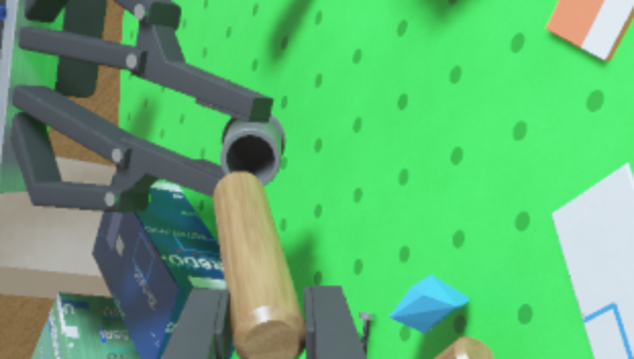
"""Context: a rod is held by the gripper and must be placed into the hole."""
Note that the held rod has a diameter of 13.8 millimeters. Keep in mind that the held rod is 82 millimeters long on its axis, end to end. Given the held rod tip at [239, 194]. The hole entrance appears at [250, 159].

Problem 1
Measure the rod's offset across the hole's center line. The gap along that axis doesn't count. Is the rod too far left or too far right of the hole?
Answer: left
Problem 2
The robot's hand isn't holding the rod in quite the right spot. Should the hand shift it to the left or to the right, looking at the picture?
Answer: It should shift it to the right.
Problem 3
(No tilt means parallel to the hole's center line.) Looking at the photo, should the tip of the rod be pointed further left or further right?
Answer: It should be pointed further right.
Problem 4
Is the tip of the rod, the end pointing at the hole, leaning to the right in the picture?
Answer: No
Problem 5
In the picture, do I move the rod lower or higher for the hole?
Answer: Move it higher in the picture.
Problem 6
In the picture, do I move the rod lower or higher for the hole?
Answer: Move it higher in the picture.
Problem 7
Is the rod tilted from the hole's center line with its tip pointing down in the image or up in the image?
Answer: up
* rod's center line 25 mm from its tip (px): [246, 229]
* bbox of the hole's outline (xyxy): [226, 134, 274, 183]
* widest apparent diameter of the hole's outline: 49 px
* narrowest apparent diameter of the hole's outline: 48 px
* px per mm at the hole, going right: 3.5
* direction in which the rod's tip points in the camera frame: [-0.11, -0.46, 0.88]
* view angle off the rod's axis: 20°
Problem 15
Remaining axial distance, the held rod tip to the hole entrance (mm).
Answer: Hard to tell when looking along the axis: probably 2 to 29 mm. A side view would help.
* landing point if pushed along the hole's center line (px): [243, 174]
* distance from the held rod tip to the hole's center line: 5 mm
